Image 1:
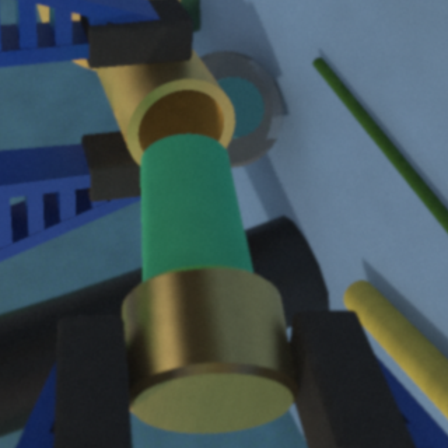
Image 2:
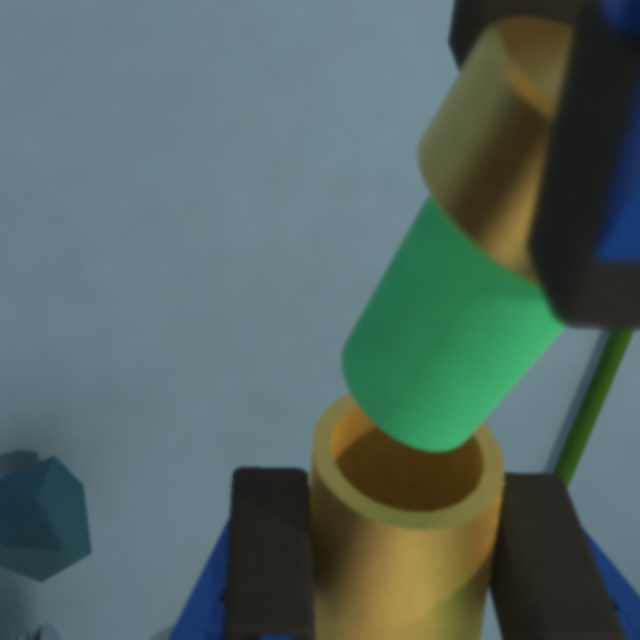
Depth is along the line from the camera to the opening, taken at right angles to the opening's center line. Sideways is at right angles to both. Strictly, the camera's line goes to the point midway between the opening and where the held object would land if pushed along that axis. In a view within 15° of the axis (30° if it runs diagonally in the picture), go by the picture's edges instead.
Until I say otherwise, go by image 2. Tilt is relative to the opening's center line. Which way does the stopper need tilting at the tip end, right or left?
Right
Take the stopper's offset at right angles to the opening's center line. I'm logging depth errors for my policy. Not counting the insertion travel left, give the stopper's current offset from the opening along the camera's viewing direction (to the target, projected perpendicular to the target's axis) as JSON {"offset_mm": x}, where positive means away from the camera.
{"offset_mm": -3.5}
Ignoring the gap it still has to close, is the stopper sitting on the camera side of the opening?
Yes
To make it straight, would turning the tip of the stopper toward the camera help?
Yes
